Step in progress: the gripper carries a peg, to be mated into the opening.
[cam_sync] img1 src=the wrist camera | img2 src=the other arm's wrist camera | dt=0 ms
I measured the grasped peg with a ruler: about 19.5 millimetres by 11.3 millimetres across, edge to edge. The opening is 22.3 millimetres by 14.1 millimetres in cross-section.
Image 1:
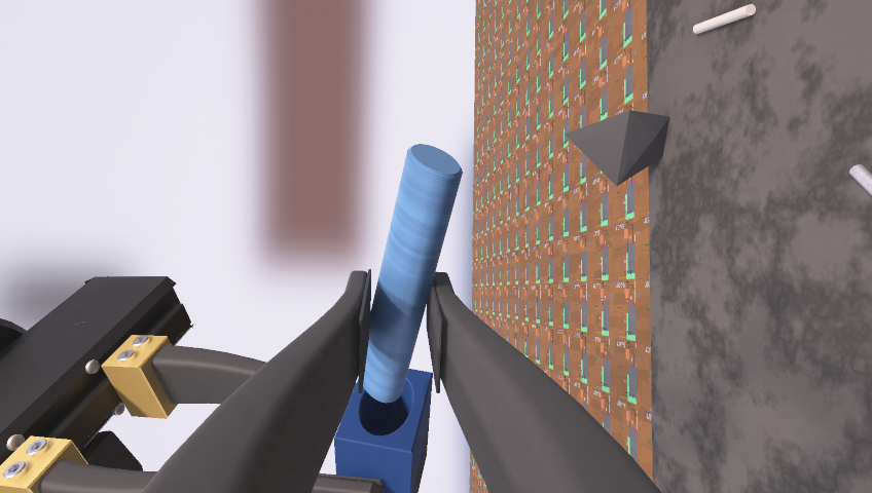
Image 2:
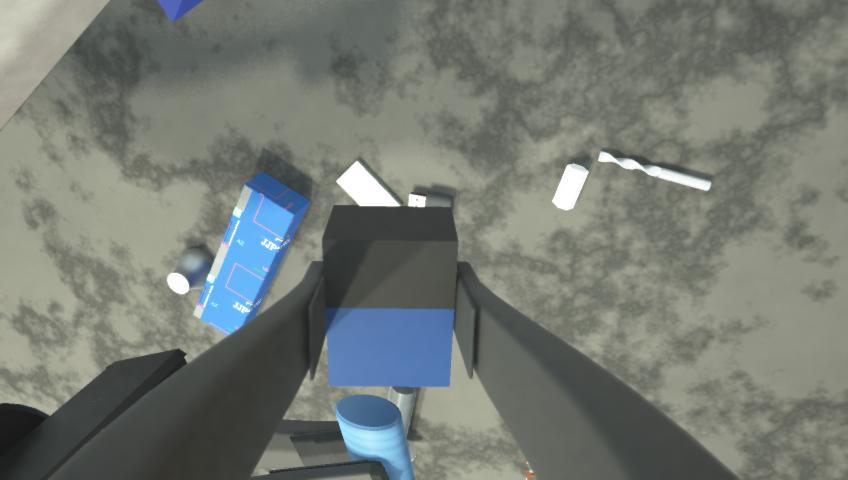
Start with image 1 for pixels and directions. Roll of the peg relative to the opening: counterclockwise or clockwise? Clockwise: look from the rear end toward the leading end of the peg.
counterclockwise

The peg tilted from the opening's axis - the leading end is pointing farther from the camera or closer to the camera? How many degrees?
closer, 6.3°

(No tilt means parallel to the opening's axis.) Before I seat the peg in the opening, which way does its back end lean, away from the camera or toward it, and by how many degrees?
Away from the camera, by 6.3 degrees.

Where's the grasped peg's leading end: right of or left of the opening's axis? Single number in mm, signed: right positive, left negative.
-2

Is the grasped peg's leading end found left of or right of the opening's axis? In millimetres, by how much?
left, 2 mm

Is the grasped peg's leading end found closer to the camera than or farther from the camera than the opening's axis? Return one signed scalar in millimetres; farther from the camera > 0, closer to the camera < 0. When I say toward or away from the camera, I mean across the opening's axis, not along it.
-6

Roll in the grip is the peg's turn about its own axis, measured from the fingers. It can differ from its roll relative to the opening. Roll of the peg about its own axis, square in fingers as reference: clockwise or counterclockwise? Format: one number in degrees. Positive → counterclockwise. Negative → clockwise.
10.7
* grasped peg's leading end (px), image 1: [380, 377]
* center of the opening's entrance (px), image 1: [386, 402]
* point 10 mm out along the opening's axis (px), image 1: [387, 376]
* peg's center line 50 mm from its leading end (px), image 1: [425, 197]
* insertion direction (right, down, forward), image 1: [-0.06, 0.84, 0.54]
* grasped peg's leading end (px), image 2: [367, 410]
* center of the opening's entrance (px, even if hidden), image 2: [390, 361]
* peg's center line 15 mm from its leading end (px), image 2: [376, 444]
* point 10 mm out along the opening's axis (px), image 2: [390, 392]
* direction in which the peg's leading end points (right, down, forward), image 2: [-0.12, -0.83, -0.55]
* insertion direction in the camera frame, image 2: [0.03, -0.91, -0.41]
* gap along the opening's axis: 16 mm
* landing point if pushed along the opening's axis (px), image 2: [366, 361]
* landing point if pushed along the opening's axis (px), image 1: [379, 419]

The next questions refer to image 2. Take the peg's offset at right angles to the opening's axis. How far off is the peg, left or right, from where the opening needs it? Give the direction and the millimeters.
6 mm left
